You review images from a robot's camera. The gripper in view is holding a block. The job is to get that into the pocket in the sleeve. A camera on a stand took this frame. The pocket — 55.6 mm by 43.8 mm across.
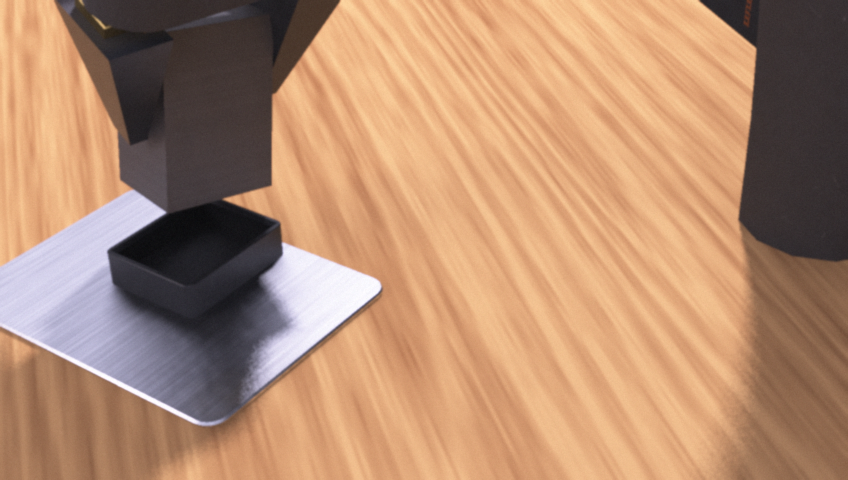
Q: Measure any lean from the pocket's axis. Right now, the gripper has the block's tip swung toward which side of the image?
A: Left
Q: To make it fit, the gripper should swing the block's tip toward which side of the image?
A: Right
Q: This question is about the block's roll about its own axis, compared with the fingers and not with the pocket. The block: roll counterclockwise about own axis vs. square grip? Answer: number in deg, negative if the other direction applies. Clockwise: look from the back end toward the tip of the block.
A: 0
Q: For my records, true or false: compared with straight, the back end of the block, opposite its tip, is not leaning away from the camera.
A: False
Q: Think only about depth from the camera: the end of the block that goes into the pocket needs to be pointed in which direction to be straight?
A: Away from the camera
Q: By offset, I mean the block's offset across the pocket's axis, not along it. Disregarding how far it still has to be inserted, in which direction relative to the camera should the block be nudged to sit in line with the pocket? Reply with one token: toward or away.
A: toward
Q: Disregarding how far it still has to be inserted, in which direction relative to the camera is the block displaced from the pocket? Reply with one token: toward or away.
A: away
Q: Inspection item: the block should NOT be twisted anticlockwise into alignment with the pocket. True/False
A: False
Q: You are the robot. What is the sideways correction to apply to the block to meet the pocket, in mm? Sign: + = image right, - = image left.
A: -3 mm
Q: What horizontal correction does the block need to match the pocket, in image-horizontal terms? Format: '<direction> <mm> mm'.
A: left 3 mm
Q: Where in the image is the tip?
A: (196, 183)
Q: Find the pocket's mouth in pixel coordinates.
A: (195, 236)
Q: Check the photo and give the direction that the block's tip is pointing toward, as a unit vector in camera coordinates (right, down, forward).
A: [-0.06, 0.89, 0.44]
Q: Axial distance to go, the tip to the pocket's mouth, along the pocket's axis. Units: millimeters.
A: 15 mm
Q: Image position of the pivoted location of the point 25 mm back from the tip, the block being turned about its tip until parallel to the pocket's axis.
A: (190, 135)
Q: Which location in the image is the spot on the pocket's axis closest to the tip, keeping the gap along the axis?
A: (191, 208)
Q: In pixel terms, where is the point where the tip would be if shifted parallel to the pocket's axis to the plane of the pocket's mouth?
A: (199, 210)
